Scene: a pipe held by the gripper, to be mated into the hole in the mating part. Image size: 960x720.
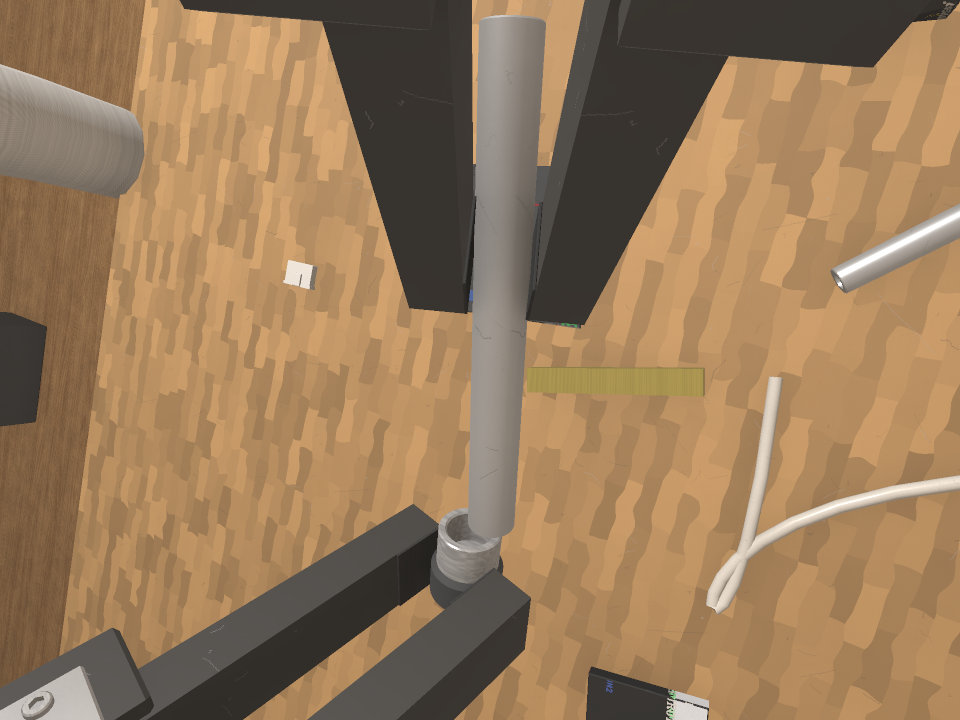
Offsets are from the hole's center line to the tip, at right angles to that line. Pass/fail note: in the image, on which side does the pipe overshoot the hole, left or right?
Right
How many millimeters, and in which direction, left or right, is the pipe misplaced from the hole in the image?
6 mm, right
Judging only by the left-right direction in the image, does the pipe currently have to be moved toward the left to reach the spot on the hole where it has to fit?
Yes
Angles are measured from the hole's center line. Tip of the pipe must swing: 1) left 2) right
1
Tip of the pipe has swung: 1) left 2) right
2
